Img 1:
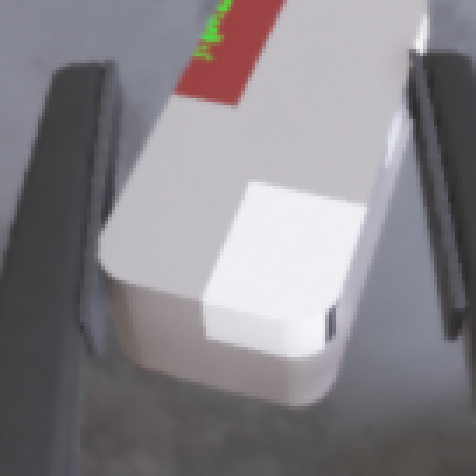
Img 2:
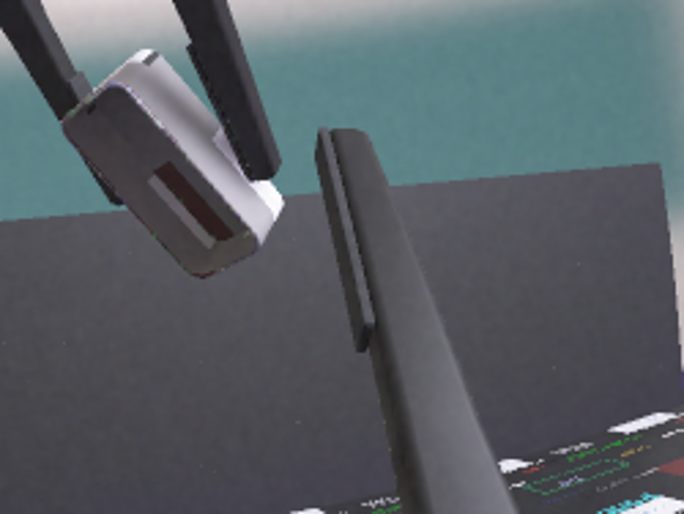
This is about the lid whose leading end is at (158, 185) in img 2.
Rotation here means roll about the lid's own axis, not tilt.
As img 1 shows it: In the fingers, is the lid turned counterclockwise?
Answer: No
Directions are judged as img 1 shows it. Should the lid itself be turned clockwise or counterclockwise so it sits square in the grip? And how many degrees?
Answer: Counterclockwise, 19 deg
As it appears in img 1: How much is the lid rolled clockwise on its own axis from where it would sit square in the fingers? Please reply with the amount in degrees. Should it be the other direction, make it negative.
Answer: 19
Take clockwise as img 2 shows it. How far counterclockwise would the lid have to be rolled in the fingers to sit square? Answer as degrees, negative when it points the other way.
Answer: -19
